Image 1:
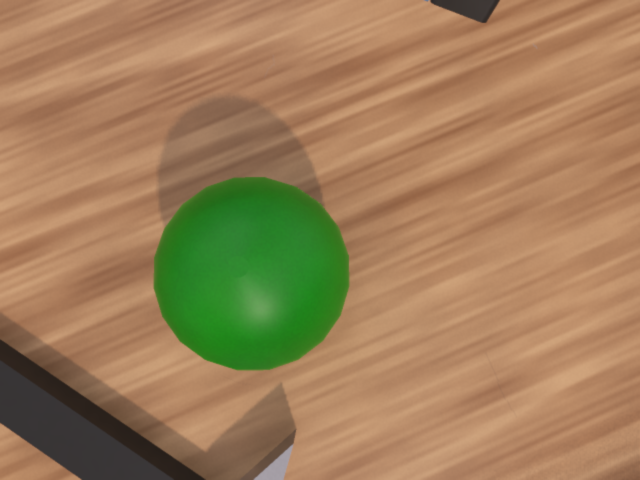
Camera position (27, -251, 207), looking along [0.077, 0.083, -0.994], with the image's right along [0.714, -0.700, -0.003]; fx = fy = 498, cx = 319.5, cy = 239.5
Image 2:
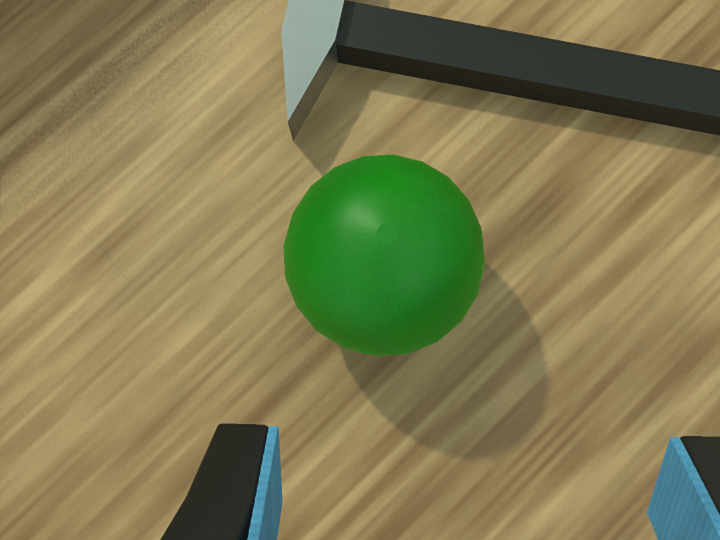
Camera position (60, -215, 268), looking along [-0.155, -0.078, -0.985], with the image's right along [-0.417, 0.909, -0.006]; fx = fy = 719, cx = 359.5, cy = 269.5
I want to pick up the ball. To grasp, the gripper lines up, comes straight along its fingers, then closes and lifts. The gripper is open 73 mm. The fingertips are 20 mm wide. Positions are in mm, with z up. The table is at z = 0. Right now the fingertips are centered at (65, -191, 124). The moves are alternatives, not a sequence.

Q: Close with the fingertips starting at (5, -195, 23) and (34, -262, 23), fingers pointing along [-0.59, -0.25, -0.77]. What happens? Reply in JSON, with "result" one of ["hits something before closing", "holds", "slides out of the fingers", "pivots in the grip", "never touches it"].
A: {"result": "holds"}

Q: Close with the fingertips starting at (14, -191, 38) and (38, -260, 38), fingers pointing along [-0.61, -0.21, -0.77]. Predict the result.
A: It's held firmly, and lifts cleanly.

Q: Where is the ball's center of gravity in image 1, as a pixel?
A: (254, 272)

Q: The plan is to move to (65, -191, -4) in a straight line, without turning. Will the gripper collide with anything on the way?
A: Yes

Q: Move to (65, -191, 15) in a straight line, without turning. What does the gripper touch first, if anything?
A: Nothing

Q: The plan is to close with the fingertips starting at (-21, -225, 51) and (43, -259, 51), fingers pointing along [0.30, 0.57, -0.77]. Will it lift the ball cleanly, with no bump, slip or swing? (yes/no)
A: no

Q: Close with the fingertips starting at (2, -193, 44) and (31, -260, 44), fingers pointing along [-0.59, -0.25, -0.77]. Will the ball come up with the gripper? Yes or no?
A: Yes

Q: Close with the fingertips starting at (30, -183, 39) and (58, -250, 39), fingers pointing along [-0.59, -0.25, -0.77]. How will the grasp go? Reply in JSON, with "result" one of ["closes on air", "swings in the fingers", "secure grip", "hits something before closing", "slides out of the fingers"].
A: {"result": "slides out of the fingers"}

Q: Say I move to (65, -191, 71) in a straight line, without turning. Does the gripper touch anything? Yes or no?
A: No

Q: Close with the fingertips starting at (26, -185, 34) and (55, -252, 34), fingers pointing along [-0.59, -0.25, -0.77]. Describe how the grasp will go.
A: It slips out of the fingers as they lift.

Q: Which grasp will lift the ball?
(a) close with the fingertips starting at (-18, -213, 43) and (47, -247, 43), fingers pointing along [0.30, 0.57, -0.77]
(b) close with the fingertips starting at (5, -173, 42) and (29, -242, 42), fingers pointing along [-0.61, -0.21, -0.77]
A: (a)
